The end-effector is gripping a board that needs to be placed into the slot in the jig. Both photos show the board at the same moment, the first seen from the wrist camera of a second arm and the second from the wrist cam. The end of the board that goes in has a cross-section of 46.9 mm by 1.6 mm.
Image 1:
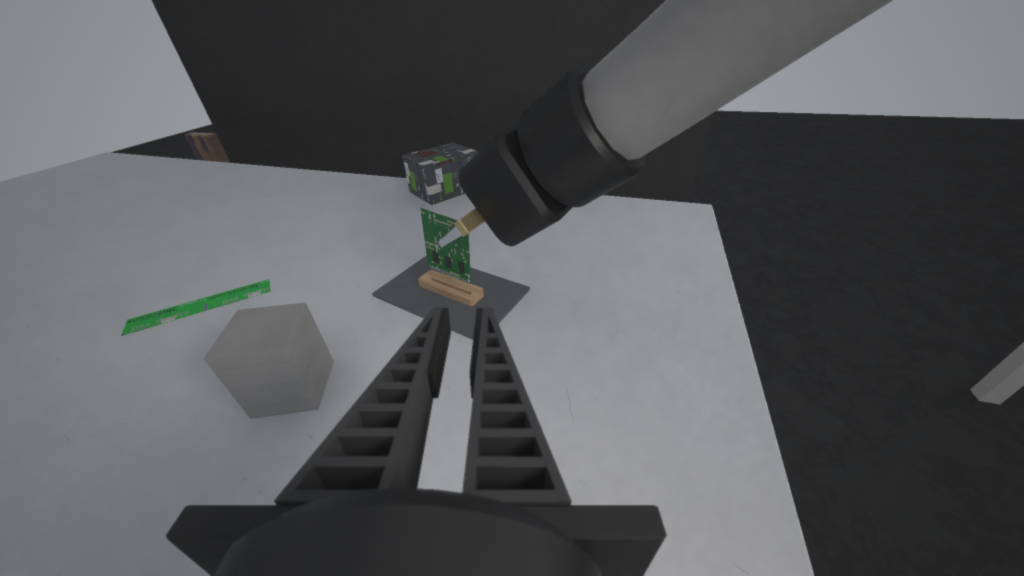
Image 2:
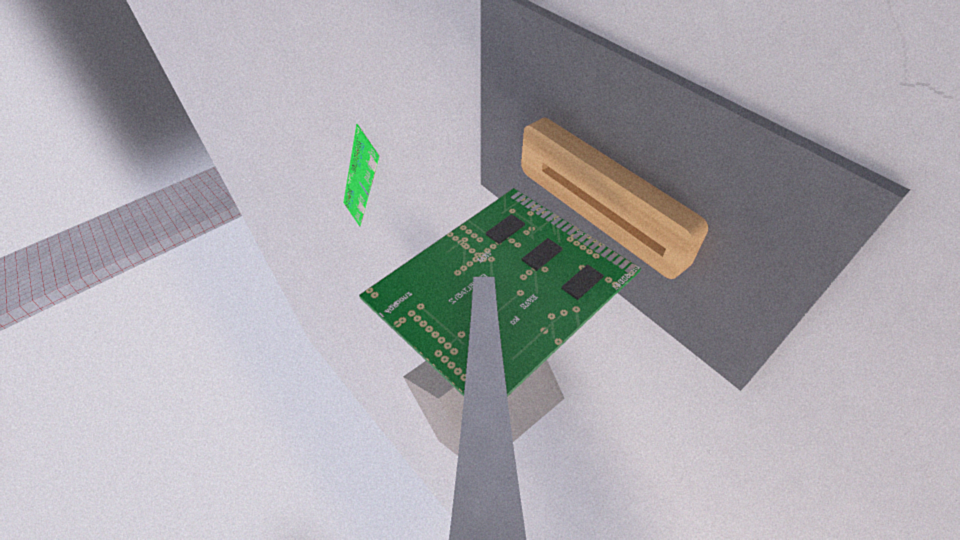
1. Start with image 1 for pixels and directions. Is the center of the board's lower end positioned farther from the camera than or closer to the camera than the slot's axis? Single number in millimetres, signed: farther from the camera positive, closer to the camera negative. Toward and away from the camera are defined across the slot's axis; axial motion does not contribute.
-0.6

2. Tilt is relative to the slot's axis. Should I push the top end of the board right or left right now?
Left

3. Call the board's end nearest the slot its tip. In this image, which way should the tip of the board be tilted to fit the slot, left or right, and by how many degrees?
Right, 3 degrees

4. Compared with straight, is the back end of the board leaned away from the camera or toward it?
Toward the camera

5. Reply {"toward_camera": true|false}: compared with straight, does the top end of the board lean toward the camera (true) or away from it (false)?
{"toward_camera": true}
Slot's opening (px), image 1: (449, 285)
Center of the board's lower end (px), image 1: (449, 275)
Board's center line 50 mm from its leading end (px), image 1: (444, 226)
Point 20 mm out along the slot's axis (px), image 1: (446, 267)
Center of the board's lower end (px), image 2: (572, 226)
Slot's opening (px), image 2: (598, 206)
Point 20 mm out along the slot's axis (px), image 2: (551, 237)
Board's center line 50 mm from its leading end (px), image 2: (446, 327)
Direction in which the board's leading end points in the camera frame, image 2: [0.71, -0.54, 0.45]
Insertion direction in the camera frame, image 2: [0.77, -0.50, 0.41]
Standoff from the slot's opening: 12.2 mm
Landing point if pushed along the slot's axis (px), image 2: (601, 208)
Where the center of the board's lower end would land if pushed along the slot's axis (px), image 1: (450, 286)
